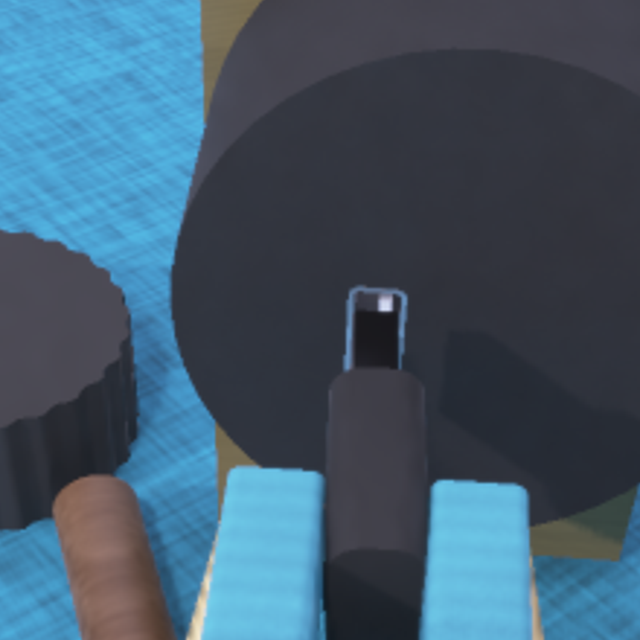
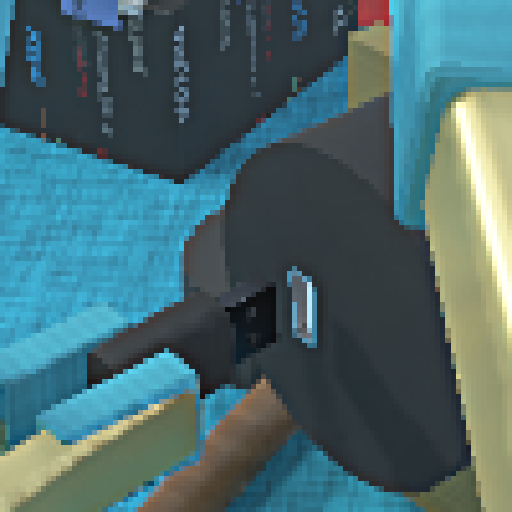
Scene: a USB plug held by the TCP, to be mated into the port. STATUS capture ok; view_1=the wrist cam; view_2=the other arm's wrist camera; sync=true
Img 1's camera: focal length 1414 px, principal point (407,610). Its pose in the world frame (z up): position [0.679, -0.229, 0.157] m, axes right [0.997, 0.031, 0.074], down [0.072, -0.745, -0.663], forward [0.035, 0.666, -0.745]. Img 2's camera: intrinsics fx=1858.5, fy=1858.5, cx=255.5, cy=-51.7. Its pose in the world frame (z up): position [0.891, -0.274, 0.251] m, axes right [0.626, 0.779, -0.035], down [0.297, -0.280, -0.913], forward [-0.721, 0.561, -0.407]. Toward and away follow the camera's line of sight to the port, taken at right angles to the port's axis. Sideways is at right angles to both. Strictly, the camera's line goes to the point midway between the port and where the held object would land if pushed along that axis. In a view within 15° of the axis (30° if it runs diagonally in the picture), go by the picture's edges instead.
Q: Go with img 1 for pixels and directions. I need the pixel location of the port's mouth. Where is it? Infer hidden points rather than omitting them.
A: (374,339)

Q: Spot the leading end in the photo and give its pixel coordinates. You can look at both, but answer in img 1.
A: (374,355)

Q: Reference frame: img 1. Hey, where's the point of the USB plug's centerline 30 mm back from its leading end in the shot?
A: (374,561)

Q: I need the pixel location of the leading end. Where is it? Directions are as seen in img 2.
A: (268,306)

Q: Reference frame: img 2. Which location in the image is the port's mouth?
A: (302,307)

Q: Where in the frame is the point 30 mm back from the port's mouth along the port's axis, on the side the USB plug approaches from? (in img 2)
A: (165,377)

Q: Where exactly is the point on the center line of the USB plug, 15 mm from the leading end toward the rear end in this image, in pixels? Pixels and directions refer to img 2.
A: (202,343)

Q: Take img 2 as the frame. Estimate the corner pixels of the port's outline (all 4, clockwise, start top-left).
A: (292,270), (311,283), (313,344), (294,330)

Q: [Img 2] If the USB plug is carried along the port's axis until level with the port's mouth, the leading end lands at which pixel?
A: (302,289)

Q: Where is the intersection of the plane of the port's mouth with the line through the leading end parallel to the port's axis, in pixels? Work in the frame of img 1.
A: (377,312)

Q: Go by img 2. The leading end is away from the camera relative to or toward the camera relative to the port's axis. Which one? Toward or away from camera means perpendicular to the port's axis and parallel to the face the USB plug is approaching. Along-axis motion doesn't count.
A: toward

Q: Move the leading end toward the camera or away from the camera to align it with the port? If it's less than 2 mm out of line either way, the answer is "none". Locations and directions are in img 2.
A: away

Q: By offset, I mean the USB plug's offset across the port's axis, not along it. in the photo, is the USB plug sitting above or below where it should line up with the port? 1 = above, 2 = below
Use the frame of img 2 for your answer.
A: 1

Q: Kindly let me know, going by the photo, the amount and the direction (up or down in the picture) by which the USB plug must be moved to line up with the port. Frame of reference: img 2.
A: Down, 2.7 mm

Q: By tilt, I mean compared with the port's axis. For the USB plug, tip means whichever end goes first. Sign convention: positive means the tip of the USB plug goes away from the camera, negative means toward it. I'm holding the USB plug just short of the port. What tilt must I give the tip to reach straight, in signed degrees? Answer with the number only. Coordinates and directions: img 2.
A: -2

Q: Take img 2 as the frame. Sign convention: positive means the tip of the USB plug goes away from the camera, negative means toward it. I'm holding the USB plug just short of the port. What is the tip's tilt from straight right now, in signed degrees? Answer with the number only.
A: 2
